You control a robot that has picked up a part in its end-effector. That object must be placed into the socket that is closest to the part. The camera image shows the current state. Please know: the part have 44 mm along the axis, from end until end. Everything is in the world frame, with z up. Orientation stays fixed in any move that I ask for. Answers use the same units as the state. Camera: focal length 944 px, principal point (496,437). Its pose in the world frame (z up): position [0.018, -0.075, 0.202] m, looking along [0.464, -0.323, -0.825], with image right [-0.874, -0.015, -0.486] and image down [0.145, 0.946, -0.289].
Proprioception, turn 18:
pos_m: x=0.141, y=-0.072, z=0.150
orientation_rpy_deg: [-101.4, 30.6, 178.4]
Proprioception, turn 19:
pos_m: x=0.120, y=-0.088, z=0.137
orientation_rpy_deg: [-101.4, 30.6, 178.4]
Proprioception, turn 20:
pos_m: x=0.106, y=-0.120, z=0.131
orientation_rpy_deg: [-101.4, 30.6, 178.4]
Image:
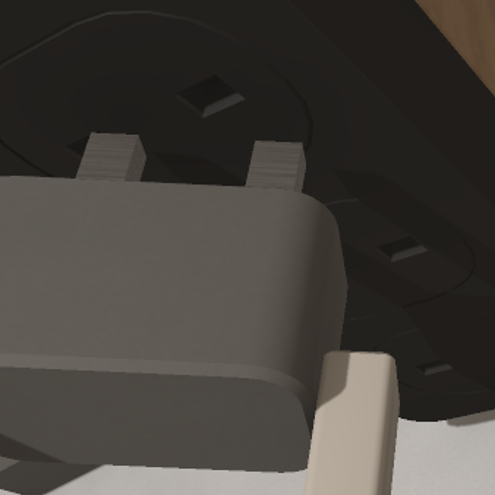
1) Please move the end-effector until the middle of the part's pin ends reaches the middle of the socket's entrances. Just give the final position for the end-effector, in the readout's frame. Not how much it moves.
x=0.112, y=-0.123, z=0.135
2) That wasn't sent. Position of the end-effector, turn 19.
x=0.120, y=-0.088, z=0.137
